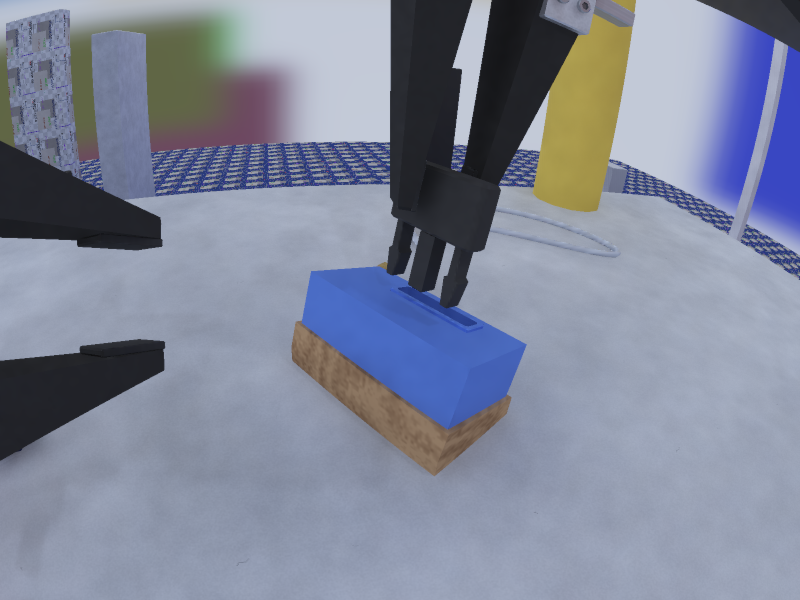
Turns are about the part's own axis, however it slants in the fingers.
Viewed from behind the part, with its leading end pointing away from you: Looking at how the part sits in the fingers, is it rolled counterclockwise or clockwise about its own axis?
counterclockwise
